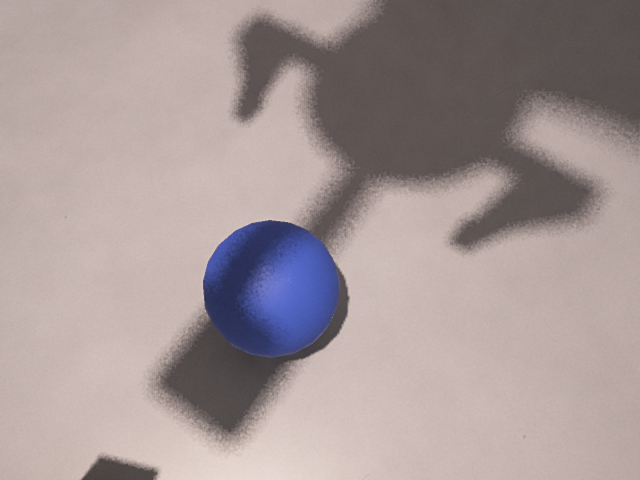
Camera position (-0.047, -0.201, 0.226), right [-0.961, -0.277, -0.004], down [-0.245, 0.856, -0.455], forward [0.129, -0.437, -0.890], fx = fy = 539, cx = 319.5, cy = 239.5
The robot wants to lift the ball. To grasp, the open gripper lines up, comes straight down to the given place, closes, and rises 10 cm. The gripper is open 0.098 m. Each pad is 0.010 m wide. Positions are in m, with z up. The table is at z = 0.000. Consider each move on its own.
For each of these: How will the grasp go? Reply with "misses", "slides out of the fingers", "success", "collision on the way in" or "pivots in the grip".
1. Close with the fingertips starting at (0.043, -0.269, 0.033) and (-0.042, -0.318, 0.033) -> slides out of the fingers
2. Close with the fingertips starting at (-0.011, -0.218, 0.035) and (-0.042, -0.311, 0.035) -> slides out of the fingers
